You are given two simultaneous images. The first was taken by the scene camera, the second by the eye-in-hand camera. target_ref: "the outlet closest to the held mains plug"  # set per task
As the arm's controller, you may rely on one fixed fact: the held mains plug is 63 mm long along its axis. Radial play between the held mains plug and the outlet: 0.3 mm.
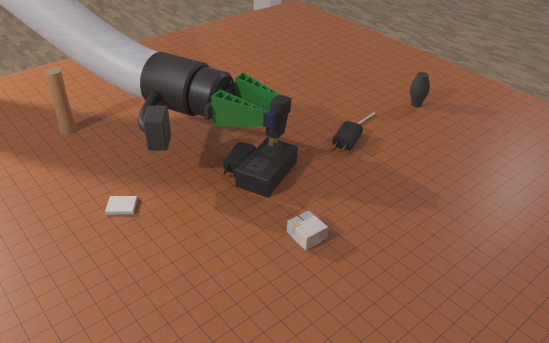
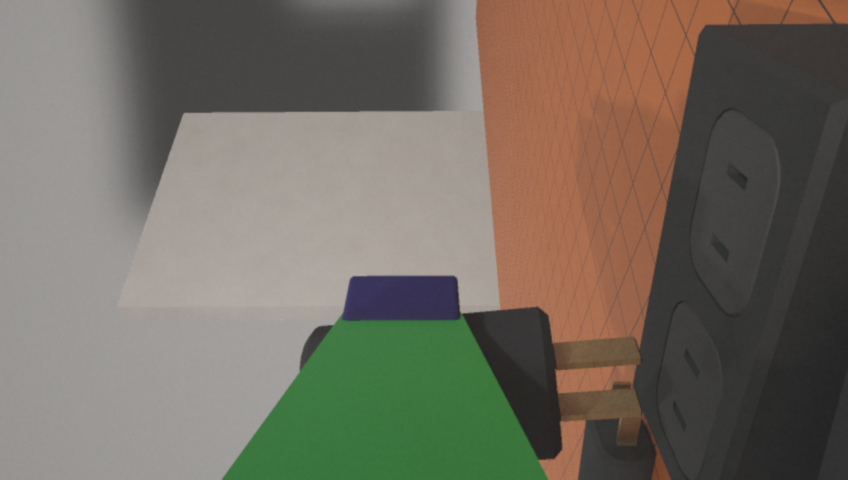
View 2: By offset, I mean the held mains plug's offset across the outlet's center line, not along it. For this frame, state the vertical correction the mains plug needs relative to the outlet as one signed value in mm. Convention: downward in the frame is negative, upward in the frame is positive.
-3 mm
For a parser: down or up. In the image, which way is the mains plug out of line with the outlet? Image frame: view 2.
up
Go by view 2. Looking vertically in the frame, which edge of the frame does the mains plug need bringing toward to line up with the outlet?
The bottom edge
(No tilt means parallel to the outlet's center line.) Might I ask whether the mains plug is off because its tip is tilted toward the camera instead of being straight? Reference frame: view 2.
Yes
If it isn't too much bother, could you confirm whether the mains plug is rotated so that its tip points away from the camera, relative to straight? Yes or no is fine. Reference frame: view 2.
No
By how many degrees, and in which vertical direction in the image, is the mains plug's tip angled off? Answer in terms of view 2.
4° up
